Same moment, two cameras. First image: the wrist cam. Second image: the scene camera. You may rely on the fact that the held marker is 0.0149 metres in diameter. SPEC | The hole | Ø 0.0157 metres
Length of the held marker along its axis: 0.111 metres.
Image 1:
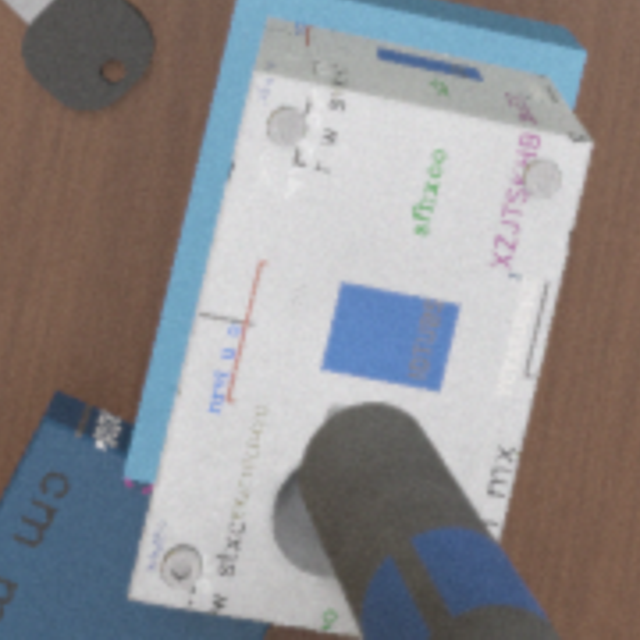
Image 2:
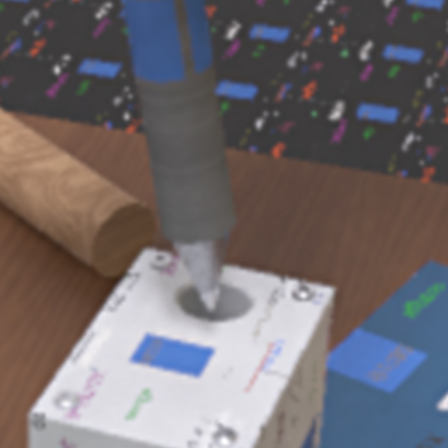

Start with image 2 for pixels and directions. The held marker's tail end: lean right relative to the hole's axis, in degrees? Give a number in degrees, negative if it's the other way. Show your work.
Leading end at (211, 307)
50 mm back along its center line: (175, 79)
If it were straight, that would be at (224, 79)
The difference has a component of 49.0 px left
At about 5.36 px/mm, that's 49.0 / 5.36 = 9.1 mm
Its tail end leans asin(9.1 / 50) = 10° that way, so its leading end points right
Final answer: -10

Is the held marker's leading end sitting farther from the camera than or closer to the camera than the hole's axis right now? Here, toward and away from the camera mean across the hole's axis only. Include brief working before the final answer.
Image 2: leading end at (211, 307), hole at (215, 299)
Image 1: leading end at (333, 409), hole at (335, 518)
Let g be the gap along the axis, d the offset away from image 2's camera, and s the offset to the right in image 2
s ≈ -0.7 mm
In image 2 it looks -1.7 mm out along the axis: 0.85 g + 0.53 d = -1.7
In image 1 it looks -12.1 mm out along the axis: 0.39 g + 0.92 d + 0.04 s = -12.1
Solving: g = 8.4 mm, d = -16.7 mm
Final answer: Closer

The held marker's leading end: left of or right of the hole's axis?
Left

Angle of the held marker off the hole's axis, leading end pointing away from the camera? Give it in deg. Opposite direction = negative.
-1
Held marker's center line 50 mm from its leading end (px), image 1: (433, 593)
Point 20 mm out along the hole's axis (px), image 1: (335, 591)
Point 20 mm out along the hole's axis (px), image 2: (220, 216)
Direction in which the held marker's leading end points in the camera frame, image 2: [0.14, 0.81, 0.57]
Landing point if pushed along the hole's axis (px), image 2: (209, 342)
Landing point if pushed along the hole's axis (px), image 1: (333, 385)

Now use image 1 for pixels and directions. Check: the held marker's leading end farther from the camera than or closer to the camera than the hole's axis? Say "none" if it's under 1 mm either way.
Closer
